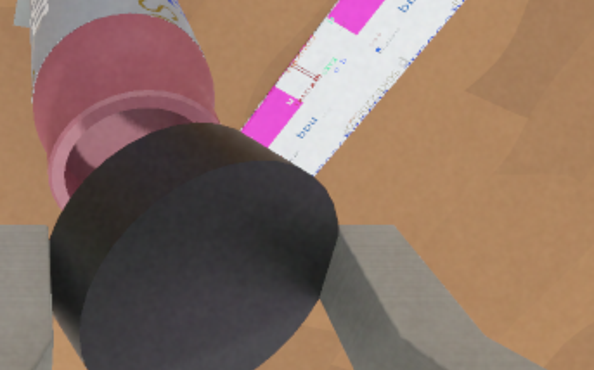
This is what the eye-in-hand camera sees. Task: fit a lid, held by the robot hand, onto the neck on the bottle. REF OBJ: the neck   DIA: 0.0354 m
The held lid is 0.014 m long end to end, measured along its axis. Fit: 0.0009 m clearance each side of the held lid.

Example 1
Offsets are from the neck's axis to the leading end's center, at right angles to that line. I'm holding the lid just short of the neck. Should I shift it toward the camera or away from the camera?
I should shift it away from the camera.
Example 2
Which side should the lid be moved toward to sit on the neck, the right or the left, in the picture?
left
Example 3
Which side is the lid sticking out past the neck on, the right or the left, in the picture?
right
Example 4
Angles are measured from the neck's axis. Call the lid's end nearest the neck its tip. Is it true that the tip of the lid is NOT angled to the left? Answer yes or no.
no
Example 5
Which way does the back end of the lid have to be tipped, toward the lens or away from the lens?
Away from the lens
